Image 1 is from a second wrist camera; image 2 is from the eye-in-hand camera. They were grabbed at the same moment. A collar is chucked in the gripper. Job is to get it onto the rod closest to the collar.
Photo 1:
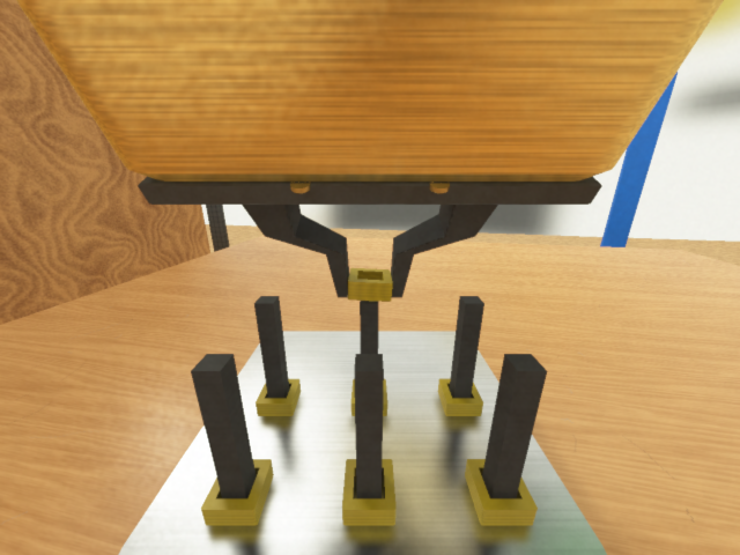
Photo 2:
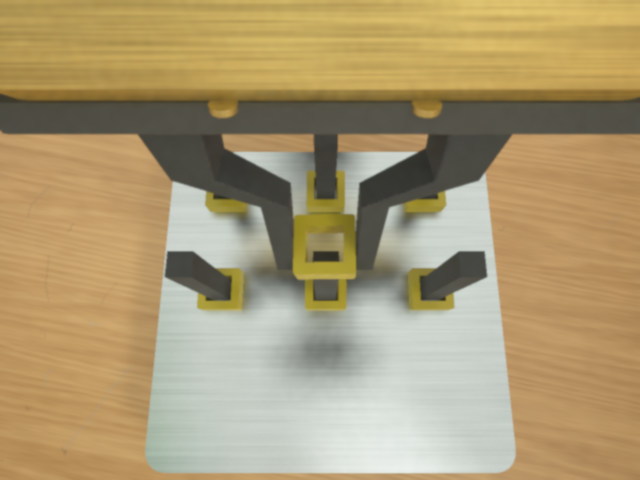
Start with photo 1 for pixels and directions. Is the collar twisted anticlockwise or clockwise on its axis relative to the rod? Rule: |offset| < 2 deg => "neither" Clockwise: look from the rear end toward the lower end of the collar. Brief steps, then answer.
Across its lower end, its midline runs from (349, 291) to (389, 293)
Matched to the rod, that would run from (349, 291) to (389, 293)
So it's rolled about 0°
So: neither

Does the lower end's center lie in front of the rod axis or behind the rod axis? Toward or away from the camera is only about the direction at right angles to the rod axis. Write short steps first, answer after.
Lower end at (369, 292), rod at (369, 299)
Gap along the axis ≈ 4.2 mm
Pushed straight on, it lands at (369, 302)
Its miss has a component of 3.0 px toward the viewer
Scale that way ≈ 1.01 px/mm
Offset = 3.0 / 1.01 = 3.0 mm
So: in front
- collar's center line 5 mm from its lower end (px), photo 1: (370, 280)
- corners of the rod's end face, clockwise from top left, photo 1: (360, 295), (378, 295), (378, 303), (359, 303)
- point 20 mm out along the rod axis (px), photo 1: (369, 251)
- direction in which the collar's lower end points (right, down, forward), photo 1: [-0.05, 0.94, 0.34]
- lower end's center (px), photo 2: (325, 250)
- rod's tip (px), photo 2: (326, 264)
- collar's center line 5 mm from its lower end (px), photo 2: (324, 245)
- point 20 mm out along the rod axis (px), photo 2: (326, 246)
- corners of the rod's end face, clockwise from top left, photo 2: (312, 251), (339, 251), (339, 277), (312, 277)
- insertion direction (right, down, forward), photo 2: [0.00, 0.26, 0.97]
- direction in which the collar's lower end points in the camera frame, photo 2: [0.05, 0.27, 0.96]
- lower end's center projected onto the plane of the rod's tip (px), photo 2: (325, 254)
